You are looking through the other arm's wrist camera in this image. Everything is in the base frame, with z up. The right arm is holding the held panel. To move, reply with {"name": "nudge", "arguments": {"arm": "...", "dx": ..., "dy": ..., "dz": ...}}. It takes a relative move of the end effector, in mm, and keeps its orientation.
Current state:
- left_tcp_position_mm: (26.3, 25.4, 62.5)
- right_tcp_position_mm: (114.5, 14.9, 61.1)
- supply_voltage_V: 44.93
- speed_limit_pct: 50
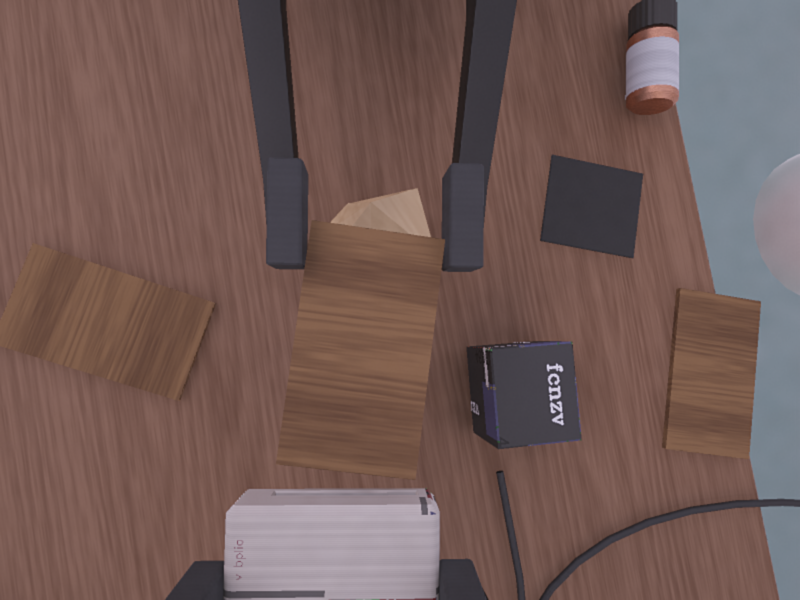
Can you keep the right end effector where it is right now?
{"name": "nudge", "arguments": {"arm": "right", "dx": 0.0, "dy": 0.0, "dz": 0.0}}
